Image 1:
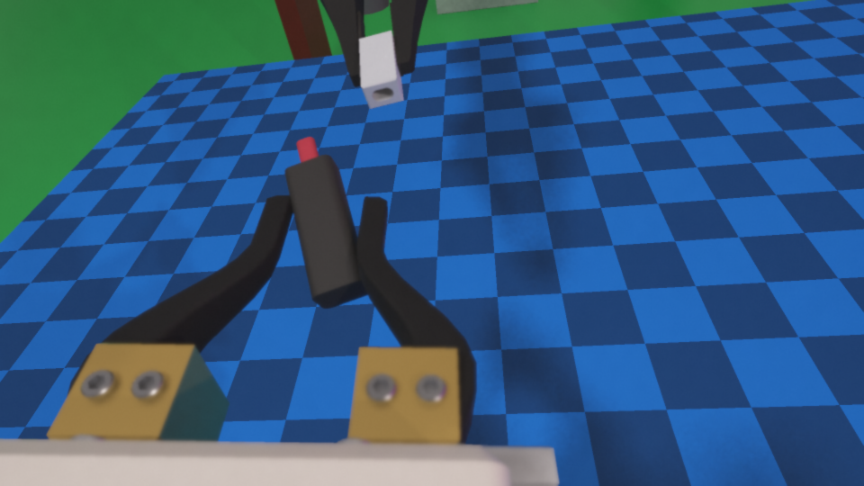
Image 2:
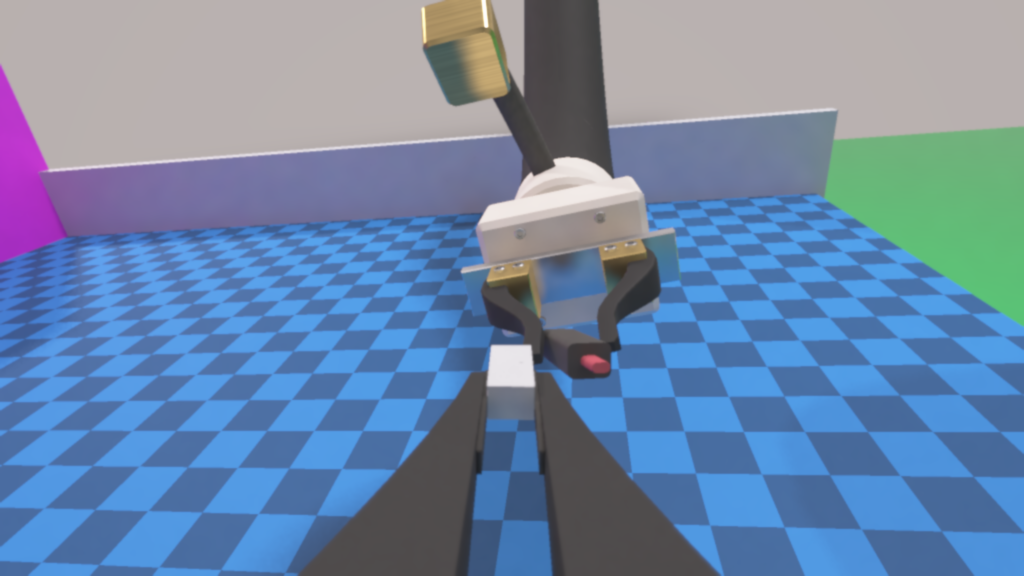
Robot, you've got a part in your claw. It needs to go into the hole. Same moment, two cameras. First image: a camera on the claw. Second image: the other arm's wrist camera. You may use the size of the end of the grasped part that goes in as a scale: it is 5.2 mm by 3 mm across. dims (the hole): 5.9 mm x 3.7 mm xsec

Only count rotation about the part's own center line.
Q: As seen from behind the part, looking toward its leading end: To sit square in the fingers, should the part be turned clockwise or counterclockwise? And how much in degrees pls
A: 10 degrees clockwise
